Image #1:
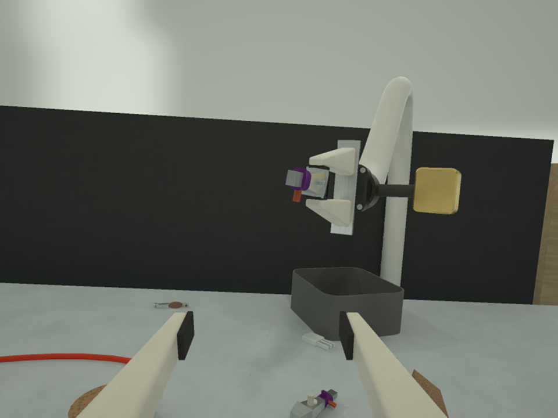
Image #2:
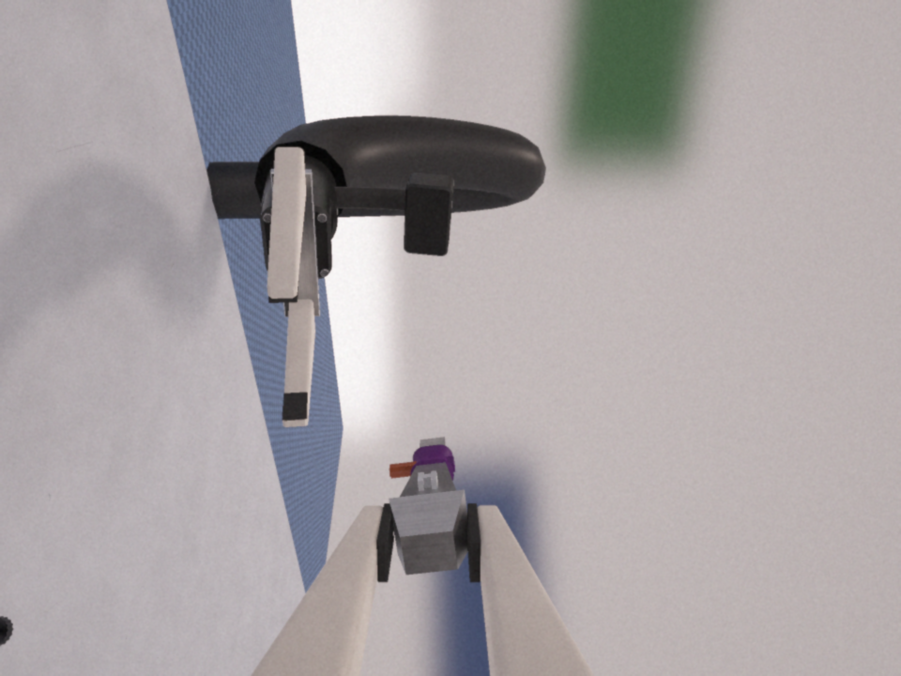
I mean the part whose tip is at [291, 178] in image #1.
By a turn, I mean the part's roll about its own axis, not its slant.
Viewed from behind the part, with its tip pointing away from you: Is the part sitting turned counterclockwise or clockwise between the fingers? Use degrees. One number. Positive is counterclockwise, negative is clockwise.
7

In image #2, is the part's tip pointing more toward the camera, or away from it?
Away
